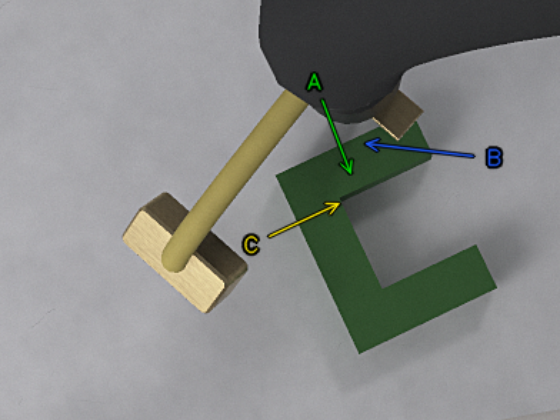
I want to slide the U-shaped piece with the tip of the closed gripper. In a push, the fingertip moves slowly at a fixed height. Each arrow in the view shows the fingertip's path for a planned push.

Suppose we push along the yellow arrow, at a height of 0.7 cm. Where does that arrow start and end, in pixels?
From (269, 236) to (338, 203)

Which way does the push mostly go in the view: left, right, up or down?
right

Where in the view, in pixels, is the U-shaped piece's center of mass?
(374, 238)

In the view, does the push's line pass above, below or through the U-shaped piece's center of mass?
Above it

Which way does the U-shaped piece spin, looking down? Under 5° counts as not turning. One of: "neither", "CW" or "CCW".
CW
